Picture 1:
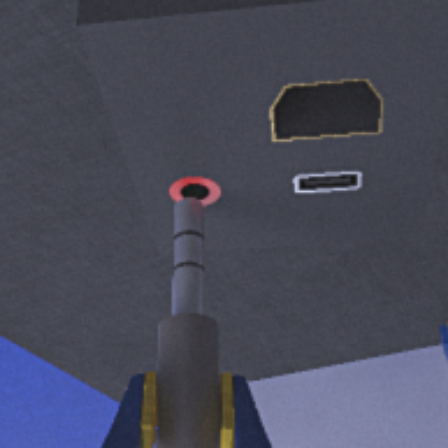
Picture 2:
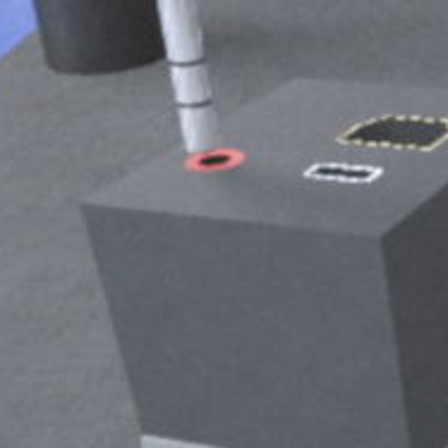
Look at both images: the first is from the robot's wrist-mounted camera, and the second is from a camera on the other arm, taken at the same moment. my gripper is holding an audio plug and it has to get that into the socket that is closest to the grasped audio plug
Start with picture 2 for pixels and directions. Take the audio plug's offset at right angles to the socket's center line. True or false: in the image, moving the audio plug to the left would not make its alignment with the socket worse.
False
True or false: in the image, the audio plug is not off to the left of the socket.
False
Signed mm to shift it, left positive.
-1.7 mm
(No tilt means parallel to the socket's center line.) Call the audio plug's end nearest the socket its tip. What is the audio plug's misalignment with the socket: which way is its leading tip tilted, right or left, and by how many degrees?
Left, 2 degrees
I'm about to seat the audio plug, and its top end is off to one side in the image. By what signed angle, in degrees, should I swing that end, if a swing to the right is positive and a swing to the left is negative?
-2°
